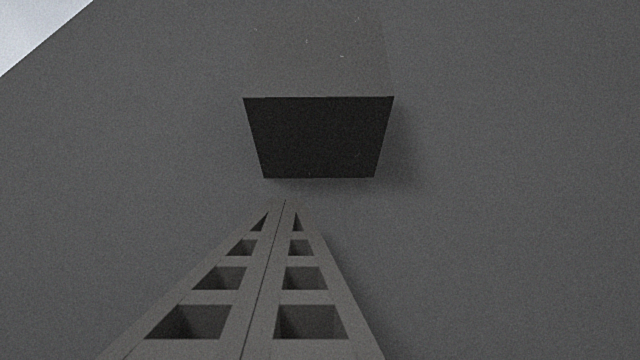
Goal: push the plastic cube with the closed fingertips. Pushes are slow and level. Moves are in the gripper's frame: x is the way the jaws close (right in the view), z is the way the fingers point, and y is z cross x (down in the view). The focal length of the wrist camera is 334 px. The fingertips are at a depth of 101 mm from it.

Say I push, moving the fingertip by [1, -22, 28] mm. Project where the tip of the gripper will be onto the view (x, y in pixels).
[293, 133]

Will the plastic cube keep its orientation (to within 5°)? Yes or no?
No
